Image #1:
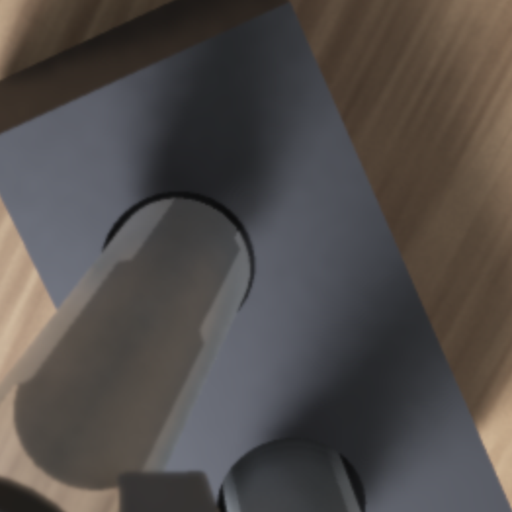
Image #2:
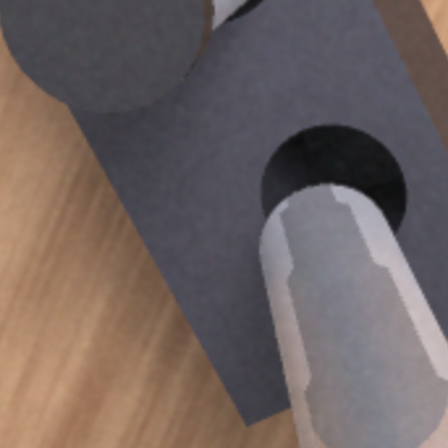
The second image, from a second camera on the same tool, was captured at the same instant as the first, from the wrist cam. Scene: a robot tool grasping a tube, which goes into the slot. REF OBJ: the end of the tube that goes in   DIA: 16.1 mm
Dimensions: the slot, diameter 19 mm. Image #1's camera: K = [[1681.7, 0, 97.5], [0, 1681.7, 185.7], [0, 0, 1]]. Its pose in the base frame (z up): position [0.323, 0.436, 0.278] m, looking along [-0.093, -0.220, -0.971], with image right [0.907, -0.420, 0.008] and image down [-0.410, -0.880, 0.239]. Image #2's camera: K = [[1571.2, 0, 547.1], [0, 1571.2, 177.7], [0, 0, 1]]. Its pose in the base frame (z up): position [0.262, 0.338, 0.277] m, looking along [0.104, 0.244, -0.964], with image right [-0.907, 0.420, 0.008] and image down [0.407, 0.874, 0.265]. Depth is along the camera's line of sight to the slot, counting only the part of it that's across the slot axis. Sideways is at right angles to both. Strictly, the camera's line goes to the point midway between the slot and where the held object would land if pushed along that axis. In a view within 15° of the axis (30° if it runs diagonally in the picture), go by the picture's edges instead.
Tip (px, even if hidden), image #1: (181, 263)
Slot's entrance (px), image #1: (177, 266)
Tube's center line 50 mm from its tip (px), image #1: (83, 425)
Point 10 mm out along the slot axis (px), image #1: (182, 290)
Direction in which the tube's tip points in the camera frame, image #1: [0.22, -0.24, 0.95]
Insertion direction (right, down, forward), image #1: [-0.01, -0.24, 0.97]
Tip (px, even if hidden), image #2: (325, 245)
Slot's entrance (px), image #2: (333, 195)
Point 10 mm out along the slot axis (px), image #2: (323, 217)
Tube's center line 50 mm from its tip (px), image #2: (380, 401)
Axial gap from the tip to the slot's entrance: 10.5 mm
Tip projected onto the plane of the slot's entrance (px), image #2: (335, 221)
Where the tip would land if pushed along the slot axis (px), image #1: (177, 239)

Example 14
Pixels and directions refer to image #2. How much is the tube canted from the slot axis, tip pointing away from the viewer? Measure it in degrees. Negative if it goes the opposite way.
6

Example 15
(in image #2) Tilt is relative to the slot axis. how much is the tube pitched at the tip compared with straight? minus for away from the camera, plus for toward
-6°

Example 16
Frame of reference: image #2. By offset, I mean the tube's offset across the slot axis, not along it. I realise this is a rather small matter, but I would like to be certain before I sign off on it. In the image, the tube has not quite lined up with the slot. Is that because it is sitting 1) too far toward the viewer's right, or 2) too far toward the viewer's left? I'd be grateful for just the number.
1

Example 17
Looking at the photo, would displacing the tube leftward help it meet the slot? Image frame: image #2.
Yes

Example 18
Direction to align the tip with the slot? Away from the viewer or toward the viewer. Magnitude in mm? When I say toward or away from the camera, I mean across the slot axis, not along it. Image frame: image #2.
Toward, 3.1 mm

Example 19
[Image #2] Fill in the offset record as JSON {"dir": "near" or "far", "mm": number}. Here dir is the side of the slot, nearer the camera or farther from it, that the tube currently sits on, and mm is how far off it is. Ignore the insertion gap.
{"dir": "far", "mm": 3.1}

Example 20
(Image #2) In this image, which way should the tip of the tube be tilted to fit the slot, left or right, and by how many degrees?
Right, 12 degrees
